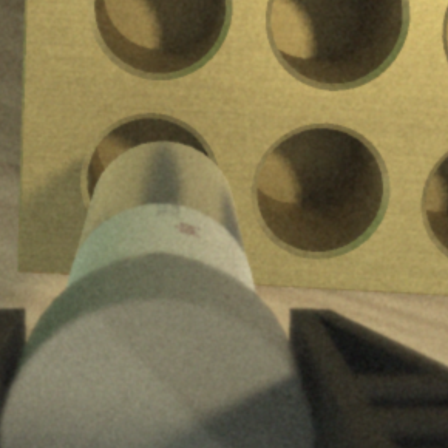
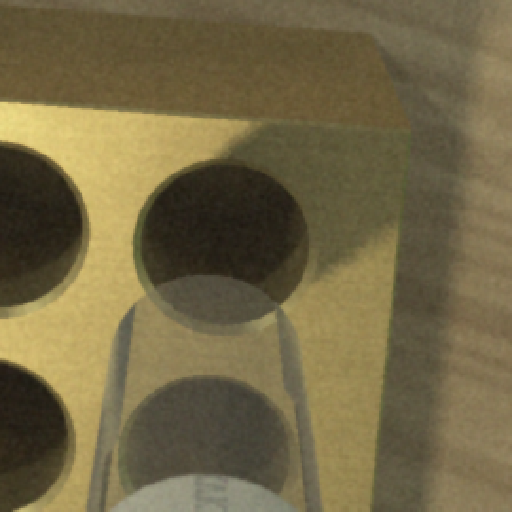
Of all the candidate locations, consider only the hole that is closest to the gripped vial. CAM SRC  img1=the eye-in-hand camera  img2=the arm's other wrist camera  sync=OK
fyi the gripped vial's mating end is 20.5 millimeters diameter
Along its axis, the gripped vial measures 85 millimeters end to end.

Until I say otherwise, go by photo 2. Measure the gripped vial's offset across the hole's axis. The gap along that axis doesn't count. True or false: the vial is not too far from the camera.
False
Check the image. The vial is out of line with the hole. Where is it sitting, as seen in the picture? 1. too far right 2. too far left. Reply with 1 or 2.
2
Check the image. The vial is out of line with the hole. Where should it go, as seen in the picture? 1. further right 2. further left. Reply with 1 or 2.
1
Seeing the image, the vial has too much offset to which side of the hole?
The left
